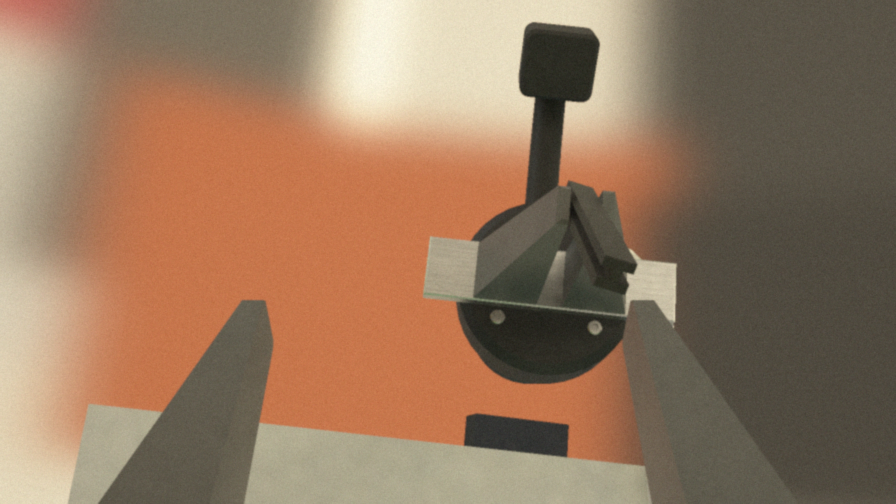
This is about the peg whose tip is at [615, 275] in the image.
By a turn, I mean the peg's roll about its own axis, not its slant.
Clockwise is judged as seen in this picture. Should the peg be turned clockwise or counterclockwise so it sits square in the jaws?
counterclockwise
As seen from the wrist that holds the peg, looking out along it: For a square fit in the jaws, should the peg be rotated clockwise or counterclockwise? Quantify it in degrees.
clockwise, 12°
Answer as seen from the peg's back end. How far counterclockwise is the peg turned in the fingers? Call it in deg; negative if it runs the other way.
12
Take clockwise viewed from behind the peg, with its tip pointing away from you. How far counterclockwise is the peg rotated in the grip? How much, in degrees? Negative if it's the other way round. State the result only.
12
